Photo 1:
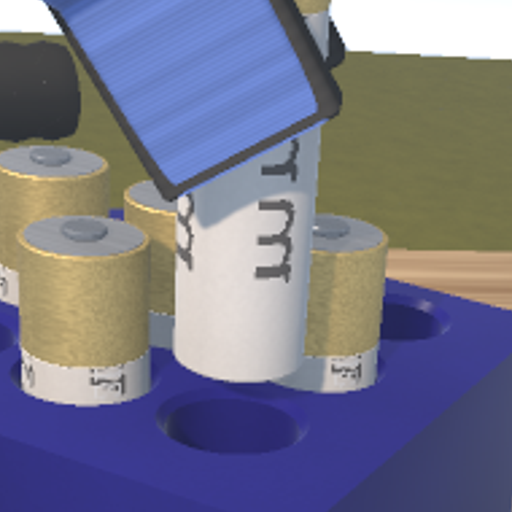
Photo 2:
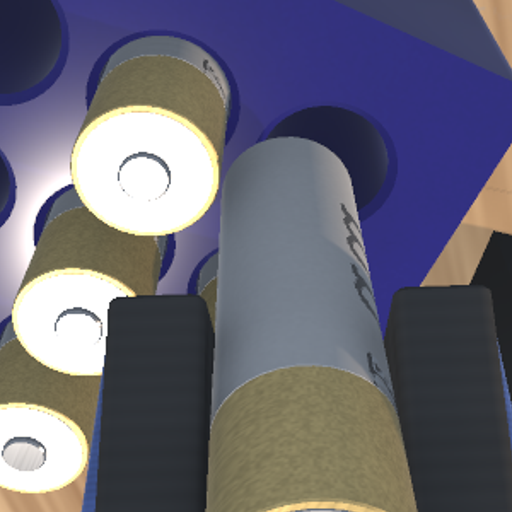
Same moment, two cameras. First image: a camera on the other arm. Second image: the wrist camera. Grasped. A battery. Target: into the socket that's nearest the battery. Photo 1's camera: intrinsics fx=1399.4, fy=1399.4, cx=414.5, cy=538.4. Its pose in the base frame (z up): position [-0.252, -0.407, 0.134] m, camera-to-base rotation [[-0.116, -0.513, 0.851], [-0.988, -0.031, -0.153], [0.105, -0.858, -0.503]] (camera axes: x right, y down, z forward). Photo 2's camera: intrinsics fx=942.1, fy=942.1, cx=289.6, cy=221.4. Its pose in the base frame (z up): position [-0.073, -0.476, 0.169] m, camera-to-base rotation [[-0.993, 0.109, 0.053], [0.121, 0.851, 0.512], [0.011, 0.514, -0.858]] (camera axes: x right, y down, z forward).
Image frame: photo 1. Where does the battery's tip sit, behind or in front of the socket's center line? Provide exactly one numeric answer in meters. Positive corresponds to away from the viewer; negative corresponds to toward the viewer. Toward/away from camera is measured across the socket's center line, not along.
0.005
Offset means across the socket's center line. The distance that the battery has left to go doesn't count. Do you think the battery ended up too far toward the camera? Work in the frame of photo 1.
No
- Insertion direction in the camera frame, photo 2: [-0.01, -0.51, 0.86]
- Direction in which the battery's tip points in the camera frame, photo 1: [-0.11, 0.84, 0.53]
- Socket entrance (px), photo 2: (323, 169)
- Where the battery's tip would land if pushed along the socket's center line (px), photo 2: (286, 170)
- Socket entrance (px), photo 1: (233, 419)
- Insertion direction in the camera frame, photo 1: [-0.10, 0.86, 0.50]
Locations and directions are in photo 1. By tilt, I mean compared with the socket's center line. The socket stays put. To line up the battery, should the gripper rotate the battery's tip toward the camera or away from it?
Rotate the tip 1.6° toward the camera.
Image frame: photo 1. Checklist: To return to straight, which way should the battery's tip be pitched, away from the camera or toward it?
The tip should be pitched 1.6° toward the camera.
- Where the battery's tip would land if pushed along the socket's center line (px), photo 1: (236, 402)
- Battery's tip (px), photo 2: (287, 194)
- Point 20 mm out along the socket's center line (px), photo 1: (239, 285)
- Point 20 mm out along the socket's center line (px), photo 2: (330, 241)
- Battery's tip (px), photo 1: (238, 355)
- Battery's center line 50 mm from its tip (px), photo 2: (306, 449)
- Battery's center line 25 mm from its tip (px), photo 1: (247, 184)
